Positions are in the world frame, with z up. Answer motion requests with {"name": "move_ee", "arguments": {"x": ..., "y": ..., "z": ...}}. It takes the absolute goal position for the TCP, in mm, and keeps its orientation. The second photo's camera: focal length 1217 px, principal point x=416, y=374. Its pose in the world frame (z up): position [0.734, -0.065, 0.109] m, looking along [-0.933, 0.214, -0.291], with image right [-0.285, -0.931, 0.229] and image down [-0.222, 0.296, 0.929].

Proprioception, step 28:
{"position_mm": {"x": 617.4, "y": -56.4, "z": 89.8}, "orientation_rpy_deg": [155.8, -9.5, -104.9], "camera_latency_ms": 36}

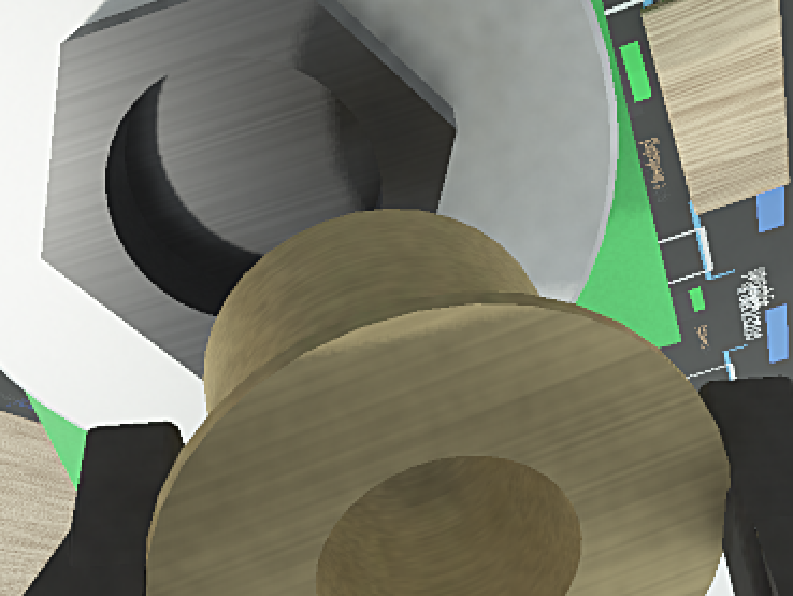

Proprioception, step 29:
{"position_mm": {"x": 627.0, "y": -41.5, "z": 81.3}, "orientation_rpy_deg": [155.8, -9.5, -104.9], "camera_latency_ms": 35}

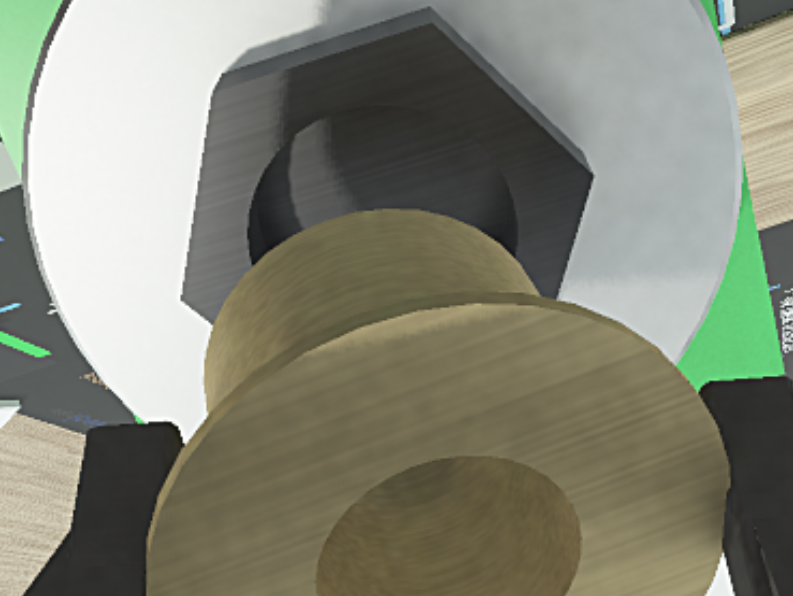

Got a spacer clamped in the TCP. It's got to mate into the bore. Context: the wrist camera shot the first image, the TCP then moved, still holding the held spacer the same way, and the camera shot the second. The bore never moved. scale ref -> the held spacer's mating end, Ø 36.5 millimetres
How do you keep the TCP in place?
{"name": "move_ee", "arguments": {"x": 627.0, "y": -41.5, "z": 81.3}}
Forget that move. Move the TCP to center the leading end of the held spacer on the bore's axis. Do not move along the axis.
{"name": "move_ee", "arguments": {"x": 625.6, "y": -40.8, "z": 82.8}}
